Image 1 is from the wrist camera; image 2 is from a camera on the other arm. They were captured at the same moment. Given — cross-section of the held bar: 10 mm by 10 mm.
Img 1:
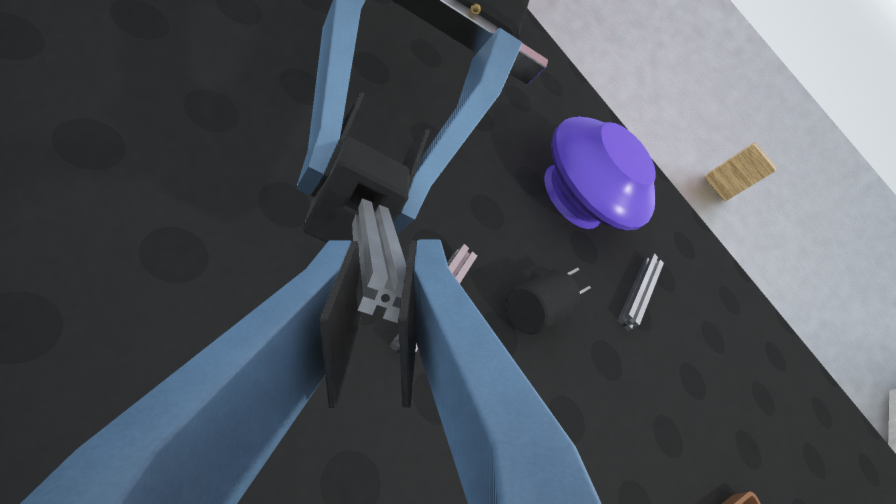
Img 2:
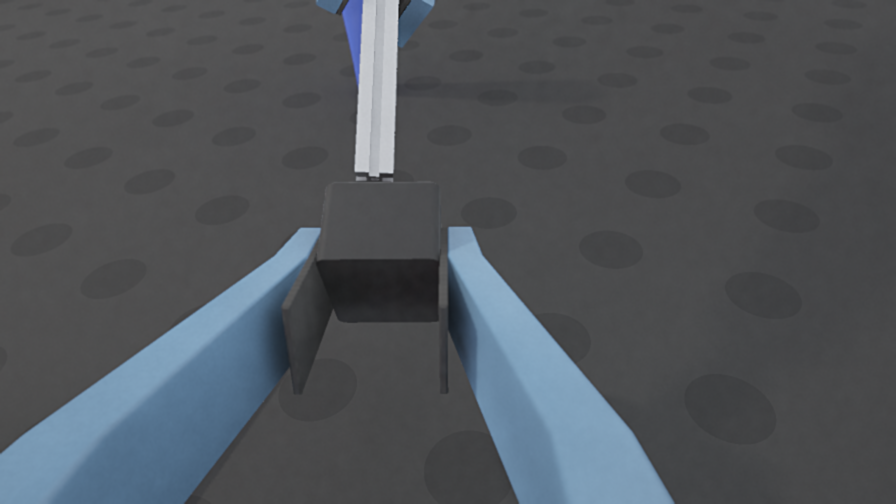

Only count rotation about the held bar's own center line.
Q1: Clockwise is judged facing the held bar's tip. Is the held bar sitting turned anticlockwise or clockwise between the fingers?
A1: Anticlockwise
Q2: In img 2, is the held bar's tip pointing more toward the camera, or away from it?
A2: Toward
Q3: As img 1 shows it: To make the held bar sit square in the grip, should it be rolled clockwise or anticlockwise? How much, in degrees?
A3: 24° anticlockwise
